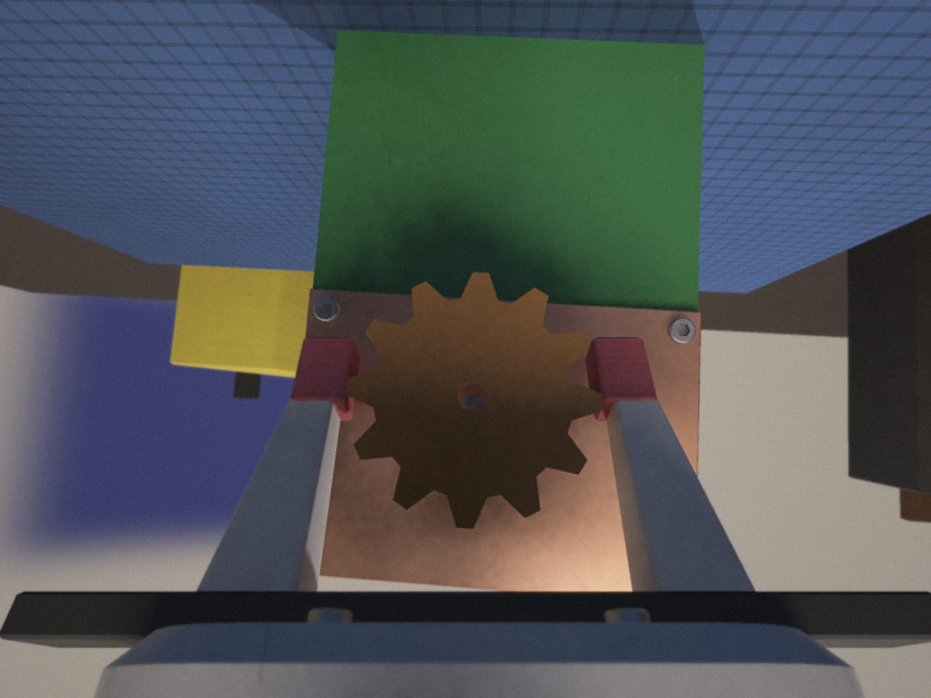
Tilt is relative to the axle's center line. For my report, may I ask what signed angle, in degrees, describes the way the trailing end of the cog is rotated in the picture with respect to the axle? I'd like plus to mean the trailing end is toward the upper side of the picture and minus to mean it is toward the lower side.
+5.4°
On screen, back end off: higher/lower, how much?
Higher, 5.4°
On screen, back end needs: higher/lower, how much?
Lower, 5.4°
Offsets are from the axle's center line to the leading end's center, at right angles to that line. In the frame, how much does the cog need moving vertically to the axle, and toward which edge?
2 mm, toward the bottom edge
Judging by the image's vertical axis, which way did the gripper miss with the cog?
Up
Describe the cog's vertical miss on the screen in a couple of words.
Too far up
